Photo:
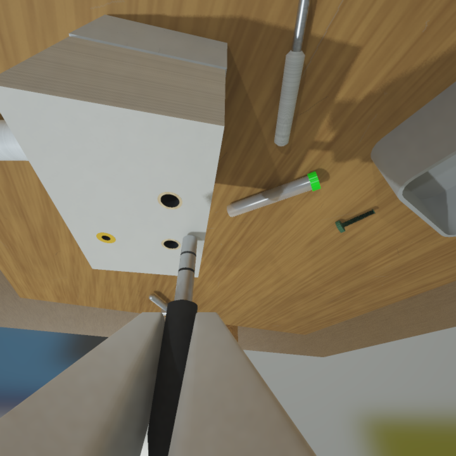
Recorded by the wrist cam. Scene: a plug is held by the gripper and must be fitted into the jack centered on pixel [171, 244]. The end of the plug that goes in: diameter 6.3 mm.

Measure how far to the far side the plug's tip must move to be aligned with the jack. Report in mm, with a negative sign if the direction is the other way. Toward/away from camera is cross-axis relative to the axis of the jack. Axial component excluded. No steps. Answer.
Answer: +9
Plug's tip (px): [190, 237]
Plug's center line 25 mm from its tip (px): [184, 292]
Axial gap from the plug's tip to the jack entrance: 1 mm
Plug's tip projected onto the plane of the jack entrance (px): [190, 235]
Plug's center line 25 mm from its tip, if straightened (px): [183, 292]
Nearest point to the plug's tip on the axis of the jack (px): [170, 246]
